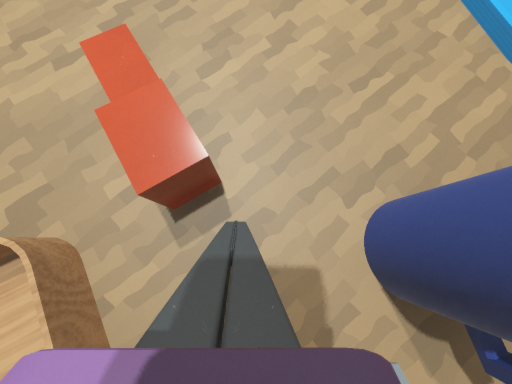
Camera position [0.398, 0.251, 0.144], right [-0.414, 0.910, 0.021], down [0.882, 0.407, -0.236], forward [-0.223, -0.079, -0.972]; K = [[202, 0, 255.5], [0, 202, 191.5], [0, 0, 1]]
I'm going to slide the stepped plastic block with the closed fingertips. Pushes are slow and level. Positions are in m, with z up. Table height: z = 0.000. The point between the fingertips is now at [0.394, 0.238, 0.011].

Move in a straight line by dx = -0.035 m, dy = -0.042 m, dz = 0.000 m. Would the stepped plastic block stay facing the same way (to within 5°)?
No

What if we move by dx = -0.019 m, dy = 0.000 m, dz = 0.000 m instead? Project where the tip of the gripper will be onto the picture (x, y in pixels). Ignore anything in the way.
[248, 201]

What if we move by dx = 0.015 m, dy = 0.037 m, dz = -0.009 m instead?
[278, 272]
